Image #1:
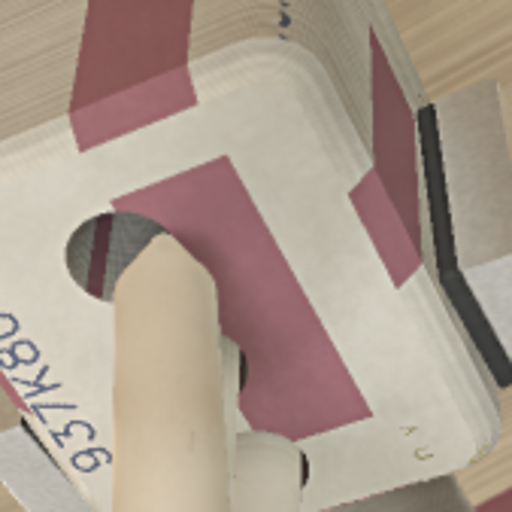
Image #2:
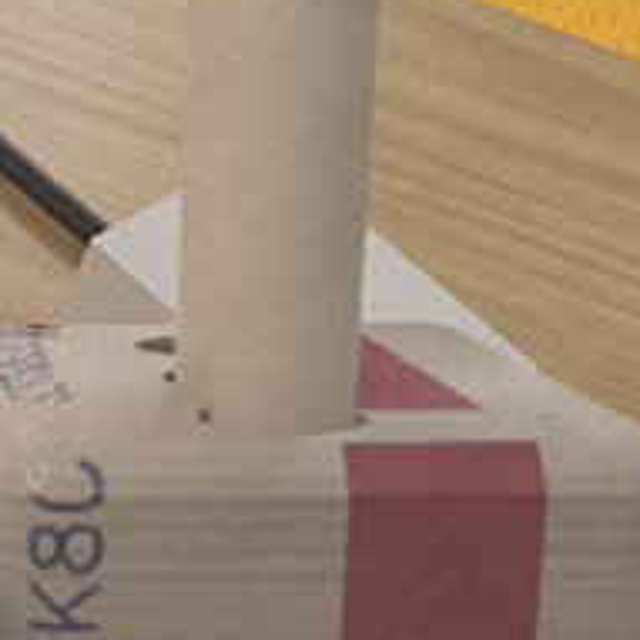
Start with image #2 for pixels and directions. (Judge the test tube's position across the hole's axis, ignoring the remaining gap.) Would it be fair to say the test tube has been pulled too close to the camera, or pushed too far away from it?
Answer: pushed
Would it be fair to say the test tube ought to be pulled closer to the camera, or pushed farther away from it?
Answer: pulled
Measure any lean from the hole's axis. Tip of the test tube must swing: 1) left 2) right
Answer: 2
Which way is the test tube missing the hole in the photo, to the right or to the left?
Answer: It's missing it to the right.
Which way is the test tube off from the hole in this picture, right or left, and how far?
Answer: Right, 4.0 mm
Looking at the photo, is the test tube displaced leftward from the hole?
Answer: No
